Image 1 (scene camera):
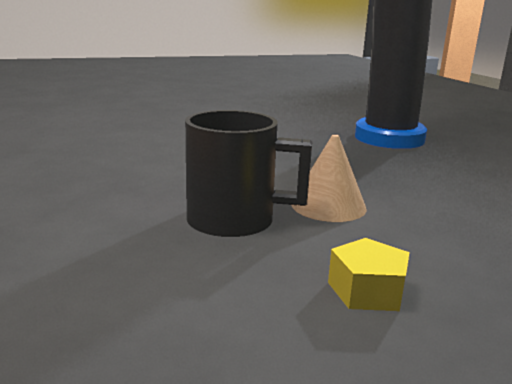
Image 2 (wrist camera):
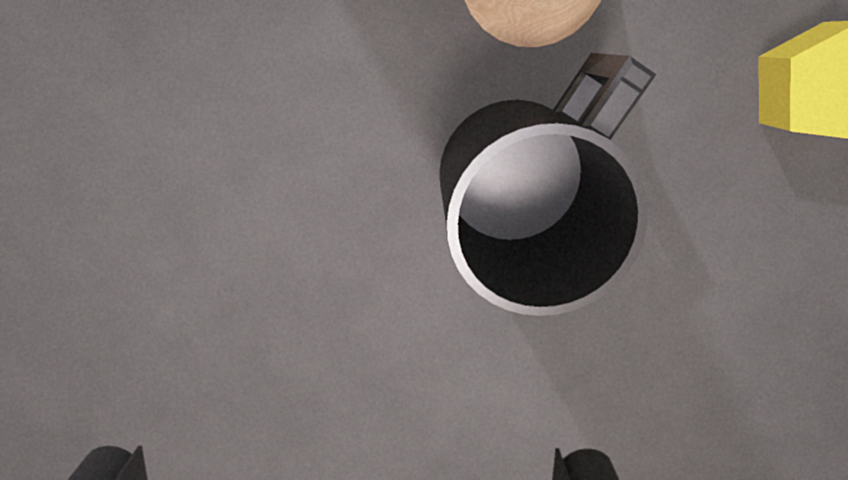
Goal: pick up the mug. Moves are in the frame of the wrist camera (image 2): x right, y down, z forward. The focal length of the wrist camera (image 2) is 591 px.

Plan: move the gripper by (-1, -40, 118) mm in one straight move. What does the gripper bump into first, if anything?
Nothing

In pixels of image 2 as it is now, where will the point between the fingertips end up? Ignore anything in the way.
(387, 231)

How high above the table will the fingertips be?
81 mm

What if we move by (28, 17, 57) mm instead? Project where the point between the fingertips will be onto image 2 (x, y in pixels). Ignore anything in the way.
(487, 449)

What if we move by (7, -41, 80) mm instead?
(408, 229)

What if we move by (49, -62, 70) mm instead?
(556, 151)
